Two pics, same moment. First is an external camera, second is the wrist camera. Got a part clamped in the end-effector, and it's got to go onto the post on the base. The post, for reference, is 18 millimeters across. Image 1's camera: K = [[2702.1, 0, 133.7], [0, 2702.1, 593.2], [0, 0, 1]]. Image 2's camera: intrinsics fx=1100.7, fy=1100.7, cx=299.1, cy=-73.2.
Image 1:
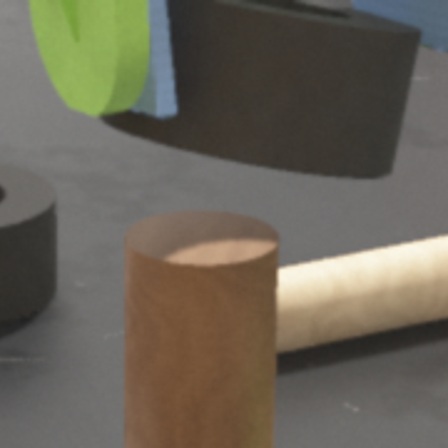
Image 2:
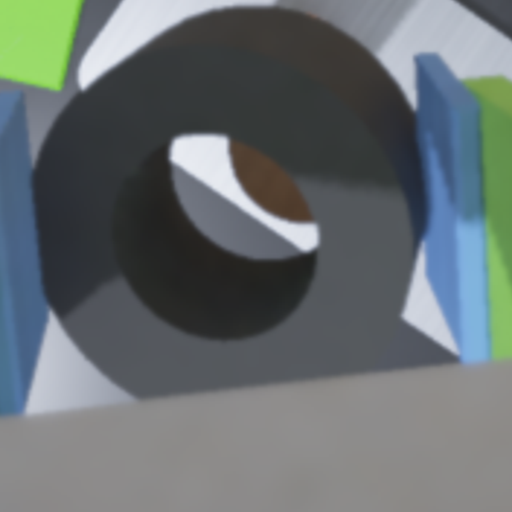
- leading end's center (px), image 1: (244, 144)
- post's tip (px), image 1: (202, 236)
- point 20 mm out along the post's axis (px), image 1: (204, 69)
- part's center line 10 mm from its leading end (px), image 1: (261, 58)
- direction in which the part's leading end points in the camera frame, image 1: [-0.18, 0.94, 0.28]
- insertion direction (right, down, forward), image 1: [0.00, 0.88, 0.47]
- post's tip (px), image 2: (308, 145)
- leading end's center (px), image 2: (259, 172)
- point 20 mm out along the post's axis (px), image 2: (316, 195)
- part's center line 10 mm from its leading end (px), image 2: (232, 210)
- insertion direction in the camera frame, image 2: [-0.03, -0.03, 1.00]
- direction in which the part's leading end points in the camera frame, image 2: [0.21, -0.14, 0.97]
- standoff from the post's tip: 10.4 mm
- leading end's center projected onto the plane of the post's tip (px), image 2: (260, 147)
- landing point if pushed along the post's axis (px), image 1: (242, 229)
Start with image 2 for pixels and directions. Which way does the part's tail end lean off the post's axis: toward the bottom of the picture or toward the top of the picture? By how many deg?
6 degrees down
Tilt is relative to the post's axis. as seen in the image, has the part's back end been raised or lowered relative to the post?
it's been lowered.
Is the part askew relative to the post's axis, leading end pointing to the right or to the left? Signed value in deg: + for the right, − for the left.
14
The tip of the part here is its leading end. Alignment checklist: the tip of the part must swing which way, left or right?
left
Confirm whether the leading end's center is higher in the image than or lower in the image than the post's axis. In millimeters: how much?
0.3 mm lower
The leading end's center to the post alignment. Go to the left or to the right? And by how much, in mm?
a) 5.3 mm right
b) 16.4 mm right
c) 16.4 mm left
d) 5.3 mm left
a
